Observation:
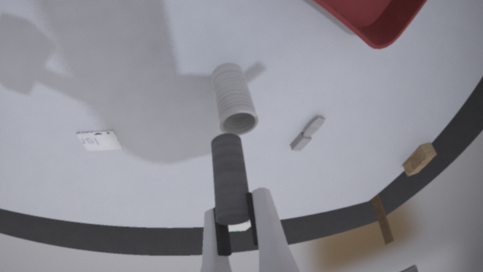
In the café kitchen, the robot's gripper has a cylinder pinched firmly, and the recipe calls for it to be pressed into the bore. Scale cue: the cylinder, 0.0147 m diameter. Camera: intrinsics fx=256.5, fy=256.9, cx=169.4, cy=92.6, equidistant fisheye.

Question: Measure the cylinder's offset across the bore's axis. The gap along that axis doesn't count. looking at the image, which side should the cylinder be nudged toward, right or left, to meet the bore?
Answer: right
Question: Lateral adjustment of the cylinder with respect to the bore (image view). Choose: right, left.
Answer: Right
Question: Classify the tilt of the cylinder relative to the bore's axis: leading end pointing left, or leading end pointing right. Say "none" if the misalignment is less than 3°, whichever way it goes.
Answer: none
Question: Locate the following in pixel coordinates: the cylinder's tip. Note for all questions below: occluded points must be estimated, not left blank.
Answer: [225, 141]
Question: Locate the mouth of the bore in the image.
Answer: [239, 123]
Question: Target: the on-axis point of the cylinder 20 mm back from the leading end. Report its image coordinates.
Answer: [230, 178]
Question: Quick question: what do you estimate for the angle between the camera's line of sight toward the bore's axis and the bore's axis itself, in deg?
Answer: 52.6
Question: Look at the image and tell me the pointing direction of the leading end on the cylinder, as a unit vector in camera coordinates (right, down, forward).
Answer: [0.03, -0.70, 0.71]
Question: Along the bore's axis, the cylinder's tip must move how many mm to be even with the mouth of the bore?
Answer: 9 mm
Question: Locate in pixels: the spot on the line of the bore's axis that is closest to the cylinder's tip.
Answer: [242, 139]
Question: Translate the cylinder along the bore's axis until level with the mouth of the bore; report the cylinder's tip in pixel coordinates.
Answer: [223, 125]
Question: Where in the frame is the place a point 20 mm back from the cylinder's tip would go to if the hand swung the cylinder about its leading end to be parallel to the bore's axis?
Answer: [231, 177]
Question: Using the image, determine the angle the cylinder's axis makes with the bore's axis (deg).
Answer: 2.1
